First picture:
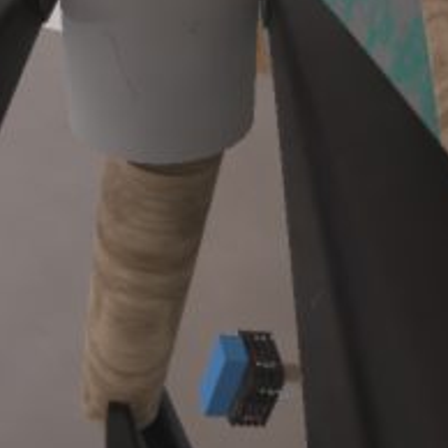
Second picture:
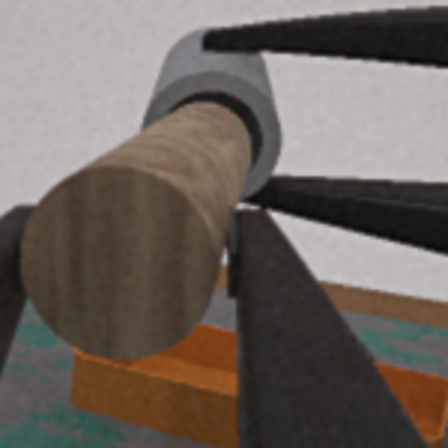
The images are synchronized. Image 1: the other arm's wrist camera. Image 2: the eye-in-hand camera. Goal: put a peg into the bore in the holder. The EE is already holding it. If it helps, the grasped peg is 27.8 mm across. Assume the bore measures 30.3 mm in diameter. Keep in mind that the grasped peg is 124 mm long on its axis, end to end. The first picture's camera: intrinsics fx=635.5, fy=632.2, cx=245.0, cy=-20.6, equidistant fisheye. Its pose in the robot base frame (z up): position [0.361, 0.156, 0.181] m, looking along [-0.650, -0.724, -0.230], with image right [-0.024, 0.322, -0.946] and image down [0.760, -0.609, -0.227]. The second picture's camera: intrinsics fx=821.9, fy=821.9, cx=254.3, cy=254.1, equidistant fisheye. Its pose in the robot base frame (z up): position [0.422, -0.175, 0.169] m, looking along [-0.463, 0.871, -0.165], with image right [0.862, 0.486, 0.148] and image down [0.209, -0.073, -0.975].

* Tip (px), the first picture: [166, 139]
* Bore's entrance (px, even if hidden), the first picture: [161, 113]
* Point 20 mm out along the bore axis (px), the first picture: [164, 184]
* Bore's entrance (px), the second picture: [211, 140]
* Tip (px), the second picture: [202, 151]
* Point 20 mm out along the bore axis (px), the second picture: [210, 162]
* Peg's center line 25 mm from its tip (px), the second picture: [193, 163]
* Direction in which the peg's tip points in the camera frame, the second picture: [0.03, -0.25, 0.97]
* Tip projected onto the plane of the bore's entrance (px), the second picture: [203, 142]
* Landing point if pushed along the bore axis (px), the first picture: [165, 108]
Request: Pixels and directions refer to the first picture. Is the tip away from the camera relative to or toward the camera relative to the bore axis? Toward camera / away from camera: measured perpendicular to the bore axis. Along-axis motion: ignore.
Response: Away
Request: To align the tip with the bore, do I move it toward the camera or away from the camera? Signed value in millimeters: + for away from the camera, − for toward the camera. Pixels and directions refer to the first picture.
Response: -2.2
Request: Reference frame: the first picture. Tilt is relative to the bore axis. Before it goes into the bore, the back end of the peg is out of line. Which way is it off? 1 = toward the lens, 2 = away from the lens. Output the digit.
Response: 2
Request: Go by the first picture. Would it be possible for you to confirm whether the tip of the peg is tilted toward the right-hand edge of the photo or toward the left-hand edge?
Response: It is tilted toward the right-hand edge.
